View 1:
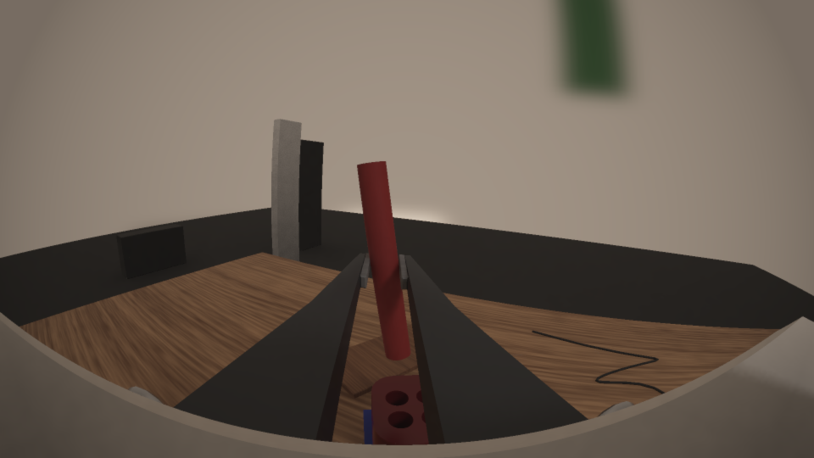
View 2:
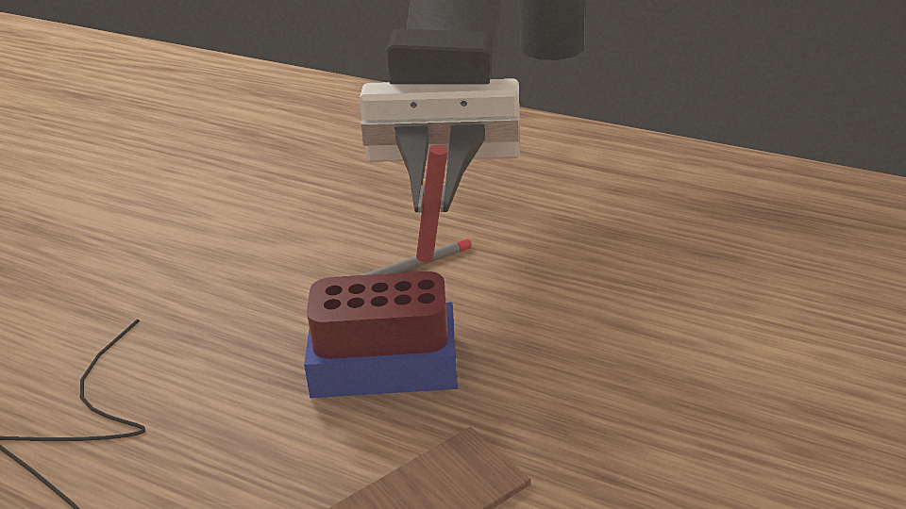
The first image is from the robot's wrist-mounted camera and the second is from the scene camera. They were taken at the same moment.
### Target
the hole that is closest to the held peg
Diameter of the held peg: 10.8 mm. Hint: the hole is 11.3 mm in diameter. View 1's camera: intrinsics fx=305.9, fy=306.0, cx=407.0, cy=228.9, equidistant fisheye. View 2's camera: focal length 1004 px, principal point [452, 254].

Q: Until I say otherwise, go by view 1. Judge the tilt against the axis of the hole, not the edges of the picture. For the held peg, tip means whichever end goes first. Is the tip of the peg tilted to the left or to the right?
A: The tip is tilted to the right.
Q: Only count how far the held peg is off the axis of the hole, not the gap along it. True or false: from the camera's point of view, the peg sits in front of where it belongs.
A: True
